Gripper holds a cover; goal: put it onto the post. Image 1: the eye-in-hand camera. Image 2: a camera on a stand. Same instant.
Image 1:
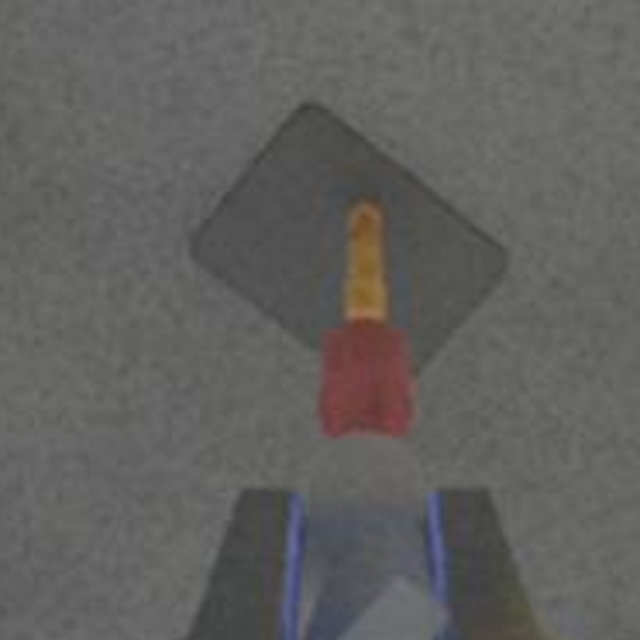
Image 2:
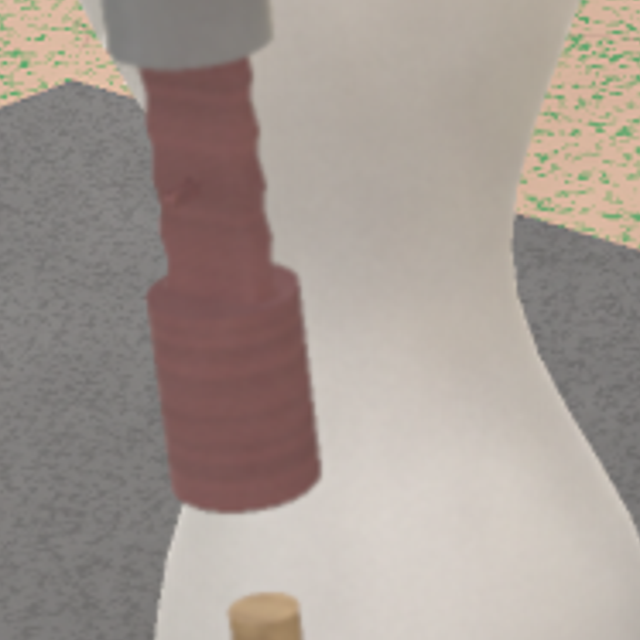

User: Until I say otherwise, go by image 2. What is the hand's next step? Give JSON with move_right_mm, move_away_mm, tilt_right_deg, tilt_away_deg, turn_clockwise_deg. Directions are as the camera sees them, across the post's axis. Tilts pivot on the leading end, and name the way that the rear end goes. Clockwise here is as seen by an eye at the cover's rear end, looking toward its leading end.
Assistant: {"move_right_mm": 0.0, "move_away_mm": 0.0, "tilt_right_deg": 0, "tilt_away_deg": 0, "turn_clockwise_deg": 0}
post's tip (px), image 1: (364, 327)
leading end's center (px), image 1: (364, 356)
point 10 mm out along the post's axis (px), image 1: (364, 353)
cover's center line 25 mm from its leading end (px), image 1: (364, 437)
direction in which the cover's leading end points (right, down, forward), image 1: [0.00, -0.23, 0.97]
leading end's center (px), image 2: (247, 482)
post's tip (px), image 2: (263, 608)
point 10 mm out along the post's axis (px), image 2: (249, 496)
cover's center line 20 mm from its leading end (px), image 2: (217, 248)
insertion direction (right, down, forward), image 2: [0.05, 0.89, 0.45]
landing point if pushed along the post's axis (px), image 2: (263, 608)
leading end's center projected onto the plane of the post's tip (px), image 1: (364, 327)
